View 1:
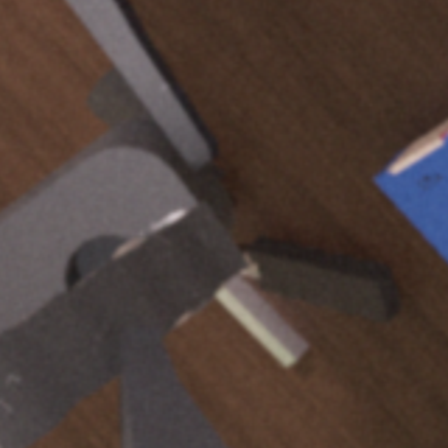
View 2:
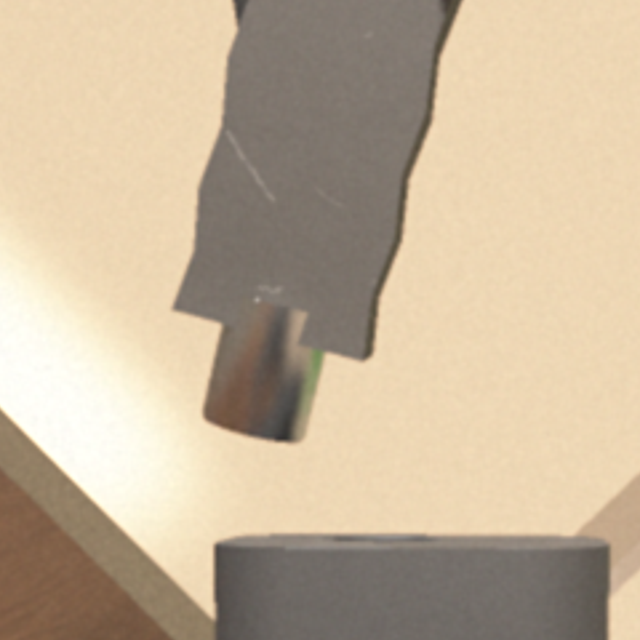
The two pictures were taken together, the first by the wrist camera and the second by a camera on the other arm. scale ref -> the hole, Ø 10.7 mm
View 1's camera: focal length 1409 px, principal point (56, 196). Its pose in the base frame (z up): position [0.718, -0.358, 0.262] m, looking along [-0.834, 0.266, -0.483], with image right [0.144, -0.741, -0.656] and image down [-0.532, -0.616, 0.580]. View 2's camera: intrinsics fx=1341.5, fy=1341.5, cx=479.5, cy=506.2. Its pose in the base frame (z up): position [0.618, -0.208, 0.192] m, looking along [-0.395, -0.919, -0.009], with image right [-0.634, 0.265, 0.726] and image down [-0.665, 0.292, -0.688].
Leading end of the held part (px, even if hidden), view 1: (194, 253)
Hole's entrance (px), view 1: (110, 280)
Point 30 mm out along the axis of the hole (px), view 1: (72, 360)
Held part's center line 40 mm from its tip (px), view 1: (27, 374)
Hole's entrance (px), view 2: (381, 538)
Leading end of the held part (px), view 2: (252, 428)
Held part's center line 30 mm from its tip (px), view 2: (328, 109)
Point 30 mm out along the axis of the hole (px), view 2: (382, 214)
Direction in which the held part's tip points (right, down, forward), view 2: [-0.26, 0.95, 0.18]
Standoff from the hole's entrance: 10.2 mm
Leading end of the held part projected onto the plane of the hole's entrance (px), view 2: (252, 536)
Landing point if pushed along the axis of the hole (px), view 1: (200, 231)
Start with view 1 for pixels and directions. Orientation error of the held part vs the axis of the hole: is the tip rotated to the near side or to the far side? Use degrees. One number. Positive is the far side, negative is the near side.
-8
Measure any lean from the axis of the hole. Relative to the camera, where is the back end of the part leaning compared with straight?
Away from the camera
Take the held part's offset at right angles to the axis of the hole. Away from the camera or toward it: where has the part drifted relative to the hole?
Toward it
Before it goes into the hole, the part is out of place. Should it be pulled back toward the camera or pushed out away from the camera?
Pushed out
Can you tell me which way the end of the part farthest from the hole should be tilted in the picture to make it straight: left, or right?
Right
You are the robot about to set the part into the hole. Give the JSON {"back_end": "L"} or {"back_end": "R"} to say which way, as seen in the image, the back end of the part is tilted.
{"back_end": "L"}
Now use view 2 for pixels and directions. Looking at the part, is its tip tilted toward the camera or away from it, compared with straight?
away
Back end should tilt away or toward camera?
away
